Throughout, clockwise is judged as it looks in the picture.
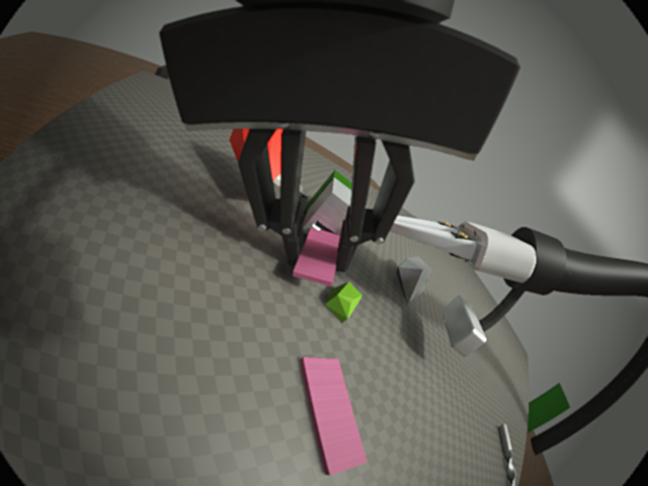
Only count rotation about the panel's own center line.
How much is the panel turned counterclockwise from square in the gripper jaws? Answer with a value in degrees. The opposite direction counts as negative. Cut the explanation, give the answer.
-8
